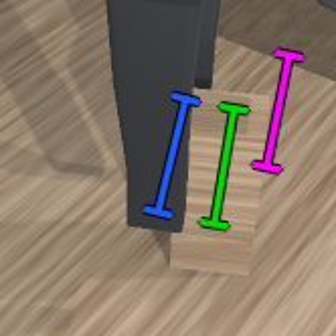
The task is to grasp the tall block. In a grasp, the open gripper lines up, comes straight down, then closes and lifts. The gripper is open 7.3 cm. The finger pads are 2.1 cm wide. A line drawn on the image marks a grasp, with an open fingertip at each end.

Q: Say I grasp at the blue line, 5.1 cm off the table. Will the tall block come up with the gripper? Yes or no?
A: Yes
